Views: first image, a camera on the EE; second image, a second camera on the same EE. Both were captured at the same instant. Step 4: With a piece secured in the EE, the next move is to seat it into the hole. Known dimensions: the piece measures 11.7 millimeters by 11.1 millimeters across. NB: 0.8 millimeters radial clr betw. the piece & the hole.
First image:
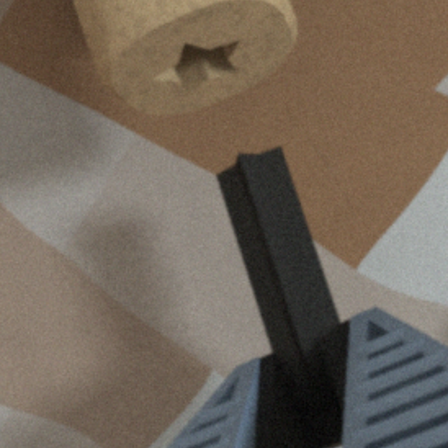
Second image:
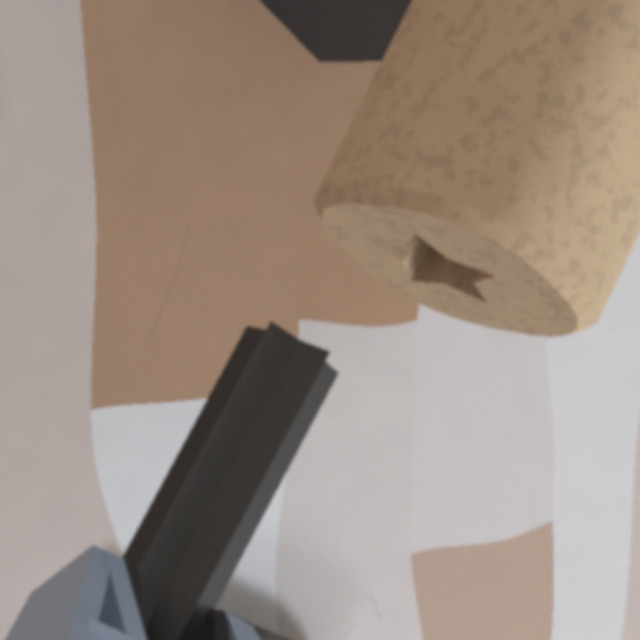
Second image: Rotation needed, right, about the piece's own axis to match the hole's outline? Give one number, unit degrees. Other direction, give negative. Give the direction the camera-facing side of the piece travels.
7
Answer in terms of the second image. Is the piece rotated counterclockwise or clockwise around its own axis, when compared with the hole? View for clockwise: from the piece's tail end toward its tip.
counterclockwise
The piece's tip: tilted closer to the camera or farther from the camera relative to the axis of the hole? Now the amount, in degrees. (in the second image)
2 deg farther
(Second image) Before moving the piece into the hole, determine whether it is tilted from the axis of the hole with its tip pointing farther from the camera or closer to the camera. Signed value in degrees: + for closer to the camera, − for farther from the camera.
-2
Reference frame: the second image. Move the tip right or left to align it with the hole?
right
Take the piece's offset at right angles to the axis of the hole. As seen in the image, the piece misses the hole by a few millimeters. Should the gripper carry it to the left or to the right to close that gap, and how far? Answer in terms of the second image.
To the right, 9.7 mm
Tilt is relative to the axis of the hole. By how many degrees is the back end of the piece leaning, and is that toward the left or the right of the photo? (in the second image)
2°, toward the left.
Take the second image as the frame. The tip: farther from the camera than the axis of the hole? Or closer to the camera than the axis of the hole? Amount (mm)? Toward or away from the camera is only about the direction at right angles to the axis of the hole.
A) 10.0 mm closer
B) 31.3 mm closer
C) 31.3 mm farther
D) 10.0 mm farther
D
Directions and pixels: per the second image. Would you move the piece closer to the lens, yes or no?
Yes
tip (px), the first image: (252, 163)
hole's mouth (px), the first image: (200, 66)
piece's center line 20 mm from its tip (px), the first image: (290, 278)
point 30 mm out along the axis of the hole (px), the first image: (268, 248)
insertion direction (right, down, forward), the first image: [-0.34, -0.92, 0.22]
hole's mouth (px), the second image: (434, 267)
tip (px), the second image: (294, 345)
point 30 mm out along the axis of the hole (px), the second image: (307, 527)
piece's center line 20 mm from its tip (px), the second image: (210, 503)
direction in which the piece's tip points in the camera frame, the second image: [0.48, -0.87, 0.10]
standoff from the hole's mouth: 11.4 mm
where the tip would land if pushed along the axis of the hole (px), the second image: (339, 255)
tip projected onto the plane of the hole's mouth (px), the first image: (229, 102)
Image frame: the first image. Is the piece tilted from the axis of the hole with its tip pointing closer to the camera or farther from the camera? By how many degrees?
0 deg
